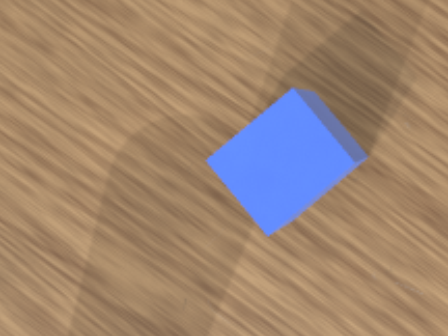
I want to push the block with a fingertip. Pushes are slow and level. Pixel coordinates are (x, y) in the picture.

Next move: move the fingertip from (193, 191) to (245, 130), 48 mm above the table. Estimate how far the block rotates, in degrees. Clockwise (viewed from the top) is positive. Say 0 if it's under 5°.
41
